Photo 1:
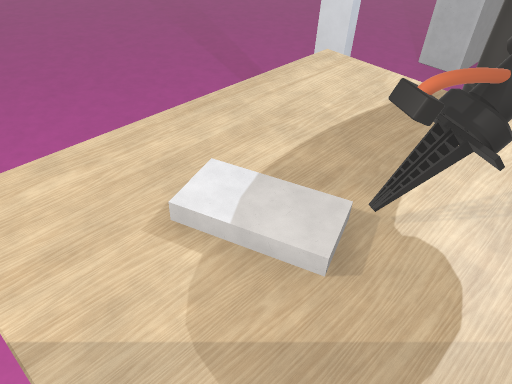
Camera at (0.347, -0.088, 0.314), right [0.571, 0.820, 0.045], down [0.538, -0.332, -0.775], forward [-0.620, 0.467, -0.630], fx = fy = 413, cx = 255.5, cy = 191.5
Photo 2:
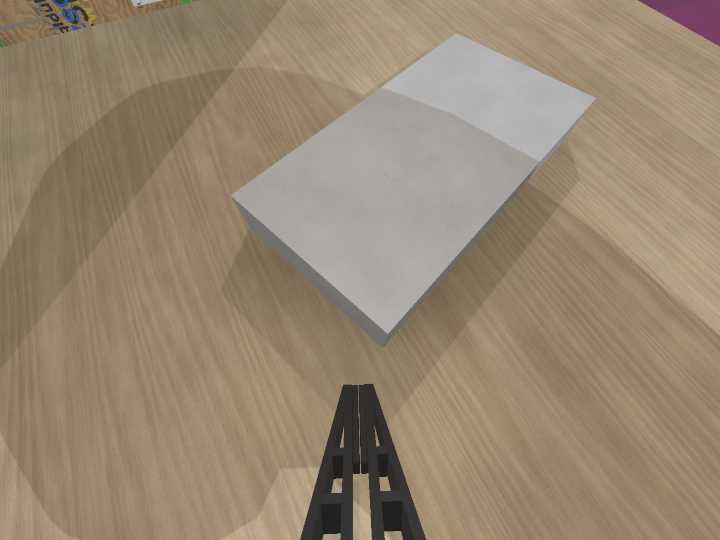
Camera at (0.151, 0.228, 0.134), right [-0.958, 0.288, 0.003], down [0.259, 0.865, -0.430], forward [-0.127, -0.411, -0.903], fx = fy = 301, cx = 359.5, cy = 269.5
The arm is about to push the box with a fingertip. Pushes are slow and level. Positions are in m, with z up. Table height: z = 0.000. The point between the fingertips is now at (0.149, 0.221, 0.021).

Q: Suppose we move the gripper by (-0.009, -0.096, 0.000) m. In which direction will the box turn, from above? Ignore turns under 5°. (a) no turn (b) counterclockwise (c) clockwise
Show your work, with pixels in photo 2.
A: The push goes from (358, 389) to (319, 180).
In photo 2, it goes mostly up.
The center of mass is at (426, 161). Projected to the push's height, it's at (429, 149).
The push's line passes left of the center of mass.
Pushing up, left of the center of mass, turns it clockwise.
Answer: c
